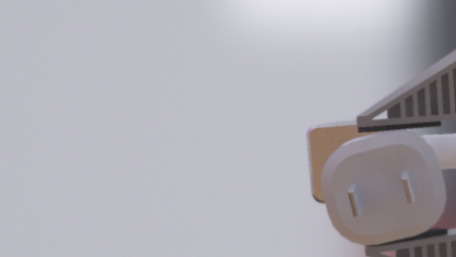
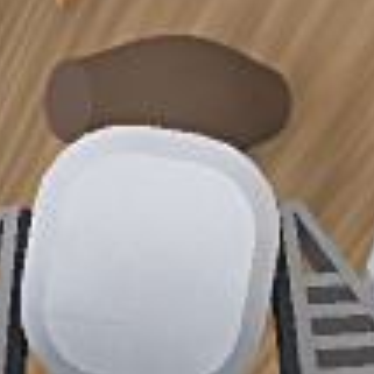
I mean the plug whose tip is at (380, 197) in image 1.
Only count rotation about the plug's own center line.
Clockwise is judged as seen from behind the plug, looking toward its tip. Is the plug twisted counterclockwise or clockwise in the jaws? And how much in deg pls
11° clockwise
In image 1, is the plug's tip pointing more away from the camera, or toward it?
Toward
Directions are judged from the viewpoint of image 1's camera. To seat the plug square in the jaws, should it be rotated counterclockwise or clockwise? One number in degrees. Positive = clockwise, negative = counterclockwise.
11
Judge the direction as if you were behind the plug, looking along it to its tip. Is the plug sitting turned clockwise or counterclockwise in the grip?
Clockwise
